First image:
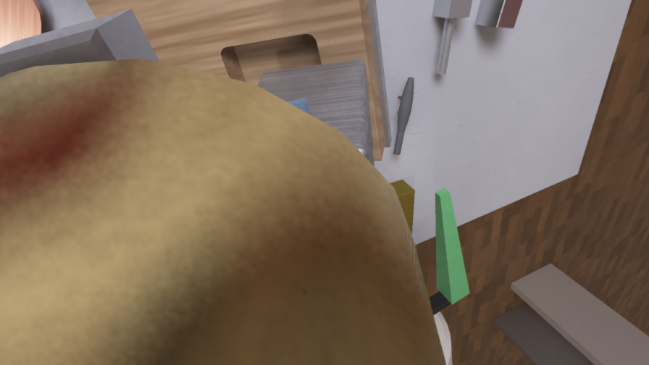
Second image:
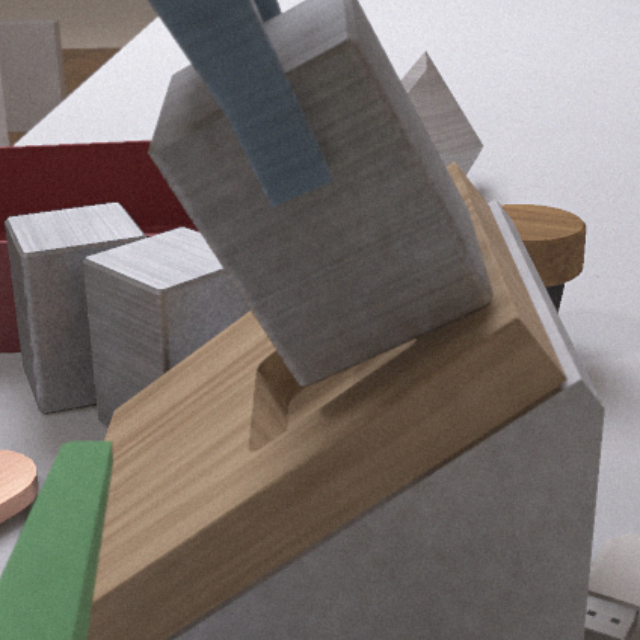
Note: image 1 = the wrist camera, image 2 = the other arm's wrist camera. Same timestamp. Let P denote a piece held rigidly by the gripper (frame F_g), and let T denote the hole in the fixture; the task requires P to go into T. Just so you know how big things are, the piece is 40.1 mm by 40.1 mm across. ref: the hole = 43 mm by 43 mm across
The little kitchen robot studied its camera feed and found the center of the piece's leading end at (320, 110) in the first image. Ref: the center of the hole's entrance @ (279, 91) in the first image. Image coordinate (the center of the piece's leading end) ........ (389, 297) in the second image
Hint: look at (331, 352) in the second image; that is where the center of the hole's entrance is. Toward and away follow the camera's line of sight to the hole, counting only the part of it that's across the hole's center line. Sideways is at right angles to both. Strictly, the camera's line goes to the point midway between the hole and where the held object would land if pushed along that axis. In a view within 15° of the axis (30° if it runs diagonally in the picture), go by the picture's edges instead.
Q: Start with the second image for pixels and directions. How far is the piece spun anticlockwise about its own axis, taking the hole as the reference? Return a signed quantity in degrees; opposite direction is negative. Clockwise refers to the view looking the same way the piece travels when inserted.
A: -3
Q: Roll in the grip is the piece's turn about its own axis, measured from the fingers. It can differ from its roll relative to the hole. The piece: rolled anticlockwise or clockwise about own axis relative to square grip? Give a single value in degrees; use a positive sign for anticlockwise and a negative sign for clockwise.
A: -3
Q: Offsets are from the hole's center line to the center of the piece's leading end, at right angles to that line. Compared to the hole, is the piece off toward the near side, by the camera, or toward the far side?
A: Toward the near side, 12 mm.
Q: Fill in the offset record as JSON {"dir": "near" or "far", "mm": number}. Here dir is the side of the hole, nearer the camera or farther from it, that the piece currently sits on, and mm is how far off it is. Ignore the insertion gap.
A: {"dir": "near", "mm": 12}
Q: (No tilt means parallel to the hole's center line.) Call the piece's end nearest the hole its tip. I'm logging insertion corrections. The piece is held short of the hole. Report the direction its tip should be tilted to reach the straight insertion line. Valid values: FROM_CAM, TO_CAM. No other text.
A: TO_CAM
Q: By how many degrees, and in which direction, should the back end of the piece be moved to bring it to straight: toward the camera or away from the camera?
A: 8°, away from the camera
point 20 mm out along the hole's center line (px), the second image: (271, 282)
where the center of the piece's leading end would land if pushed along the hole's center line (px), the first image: (324, 105)
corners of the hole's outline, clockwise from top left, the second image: (257, 363), (406, 257), (423, 337), (247, 458)
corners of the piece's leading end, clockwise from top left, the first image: (264, 74), (361, 60), (370, 142), (288, 150)
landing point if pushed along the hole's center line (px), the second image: (405, 316)
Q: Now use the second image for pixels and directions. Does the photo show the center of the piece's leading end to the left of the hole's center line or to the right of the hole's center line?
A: right
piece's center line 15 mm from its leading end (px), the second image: (355, 238)
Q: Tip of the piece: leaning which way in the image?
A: Left
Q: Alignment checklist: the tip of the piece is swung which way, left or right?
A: left
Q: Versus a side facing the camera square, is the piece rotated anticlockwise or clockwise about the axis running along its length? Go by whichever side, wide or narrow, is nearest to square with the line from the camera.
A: clockwise
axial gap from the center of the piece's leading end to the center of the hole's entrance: 5 mm
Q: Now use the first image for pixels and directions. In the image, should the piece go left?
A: Yes
